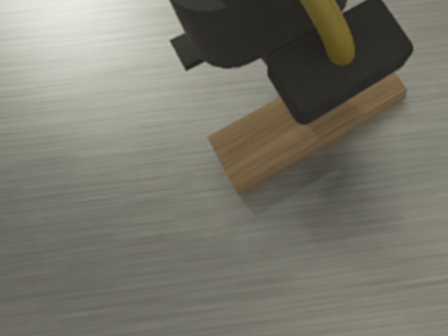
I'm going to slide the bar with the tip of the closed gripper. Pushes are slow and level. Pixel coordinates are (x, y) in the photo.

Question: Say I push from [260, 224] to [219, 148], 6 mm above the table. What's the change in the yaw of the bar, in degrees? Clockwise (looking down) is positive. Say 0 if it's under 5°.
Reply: 24

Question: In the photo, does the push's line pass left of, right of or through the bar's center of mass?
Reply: Left of it
